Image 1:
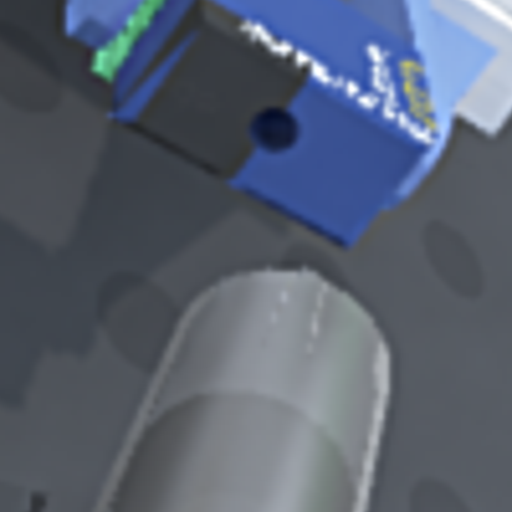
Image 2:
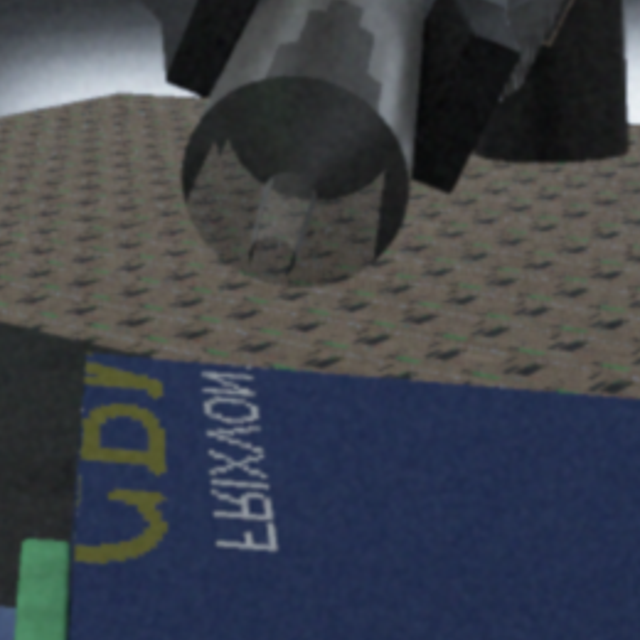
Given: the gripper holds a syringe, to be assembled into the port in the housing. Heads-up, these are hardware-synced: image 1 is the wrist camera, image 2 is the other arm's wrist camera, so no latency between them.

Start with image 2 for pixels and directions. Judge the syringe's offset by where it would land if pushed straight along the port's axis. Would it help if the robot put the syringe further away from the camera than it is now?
Yes
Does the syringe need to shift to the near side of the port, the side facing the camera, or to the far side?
far
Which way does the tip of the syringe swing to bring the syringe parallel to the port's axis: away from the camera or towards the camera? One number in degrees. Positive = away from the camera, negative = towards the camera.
5.2
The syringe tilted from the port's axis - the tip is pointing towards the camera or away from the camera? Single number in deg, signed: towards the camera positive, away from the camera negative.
5.2
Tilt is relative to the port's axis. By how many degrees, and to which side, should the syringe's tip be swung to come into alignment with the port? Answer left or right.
10.9 degrees, right
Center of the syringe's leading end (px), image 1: [306, 286]
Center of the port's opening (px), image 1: [274, 130]
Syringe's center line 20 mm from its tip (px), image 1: [271, 394]
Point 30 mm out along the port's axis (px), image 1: [280, 278]
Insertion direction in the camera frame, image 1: [-0.08, -0.48, 0.87]
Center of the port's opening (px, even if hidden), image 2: [369, 495]
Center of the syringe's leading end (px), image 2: [271, 258]
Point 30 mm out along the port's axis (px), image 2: [309, 257]
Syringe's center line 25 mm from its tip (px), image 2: [303, 147]
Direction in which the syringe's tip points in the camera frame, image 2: [-0.24, 0.30, -0.92]
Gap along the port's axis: 29 mm
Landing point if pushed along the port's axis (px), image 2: [317, 490]
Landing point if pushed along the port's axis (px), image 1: [297, 142]
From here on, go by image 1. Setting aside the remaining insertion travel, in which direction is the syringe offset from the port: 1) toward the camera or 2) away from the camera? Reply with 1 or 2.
2
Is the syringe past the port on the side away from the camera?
Yes
